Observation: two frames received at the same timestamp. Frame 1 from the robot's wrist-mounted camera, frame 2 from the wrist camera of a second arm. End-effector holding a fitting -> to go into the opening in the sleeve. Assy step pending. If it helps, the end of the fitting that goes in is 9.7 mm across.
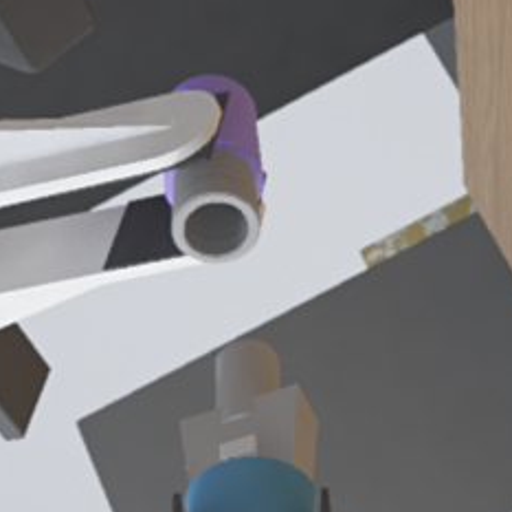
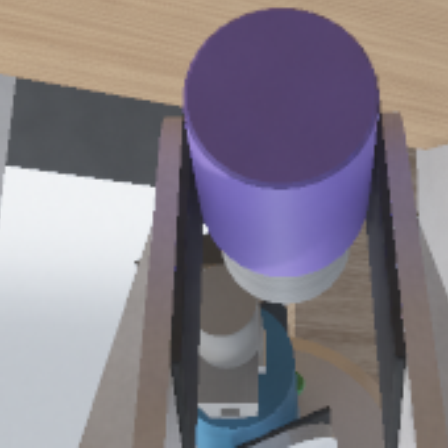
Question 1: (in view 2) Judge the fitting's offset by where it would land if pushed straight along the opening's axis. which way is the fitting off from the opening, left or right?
left
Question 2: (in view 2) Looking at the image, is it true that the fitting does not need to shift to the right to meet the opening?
No
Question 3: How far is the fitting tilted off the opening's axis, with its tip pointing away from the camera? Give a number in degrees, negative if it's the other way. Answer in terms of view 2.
2
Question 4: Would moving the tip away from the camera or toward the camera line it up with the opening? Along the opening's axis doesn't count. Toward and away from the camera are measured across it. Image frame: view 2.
Toward
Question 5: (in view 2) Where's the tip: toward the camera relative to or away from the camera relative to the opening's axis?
Away
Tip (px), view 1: x=247, y=361
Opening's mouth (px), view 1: x=216, y=230
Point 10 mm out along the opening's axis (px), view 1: x=219, y=266
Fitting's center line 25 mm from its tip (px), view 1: x=250, y=486
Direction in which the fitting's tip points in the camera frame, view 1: [-0.04, -0.63, 0.78]
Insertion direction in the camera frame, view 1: [-0.08, -0.63, 0.77]
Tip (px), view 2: x=221, y=299
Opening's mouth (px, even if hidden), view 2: x=285, y=238
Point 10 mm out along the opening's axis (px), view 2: x=286, y=266
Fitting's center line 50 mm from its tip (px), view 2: x=243, y=406
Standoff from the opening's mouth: 24.0 mm
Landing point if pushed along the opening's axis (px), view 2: x=210, y=235
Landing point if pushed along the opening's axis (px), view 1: x=239, y=265
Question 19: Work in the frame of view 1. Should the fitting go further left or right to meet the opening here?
left
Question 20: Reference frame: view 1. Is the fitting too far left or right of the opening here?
right
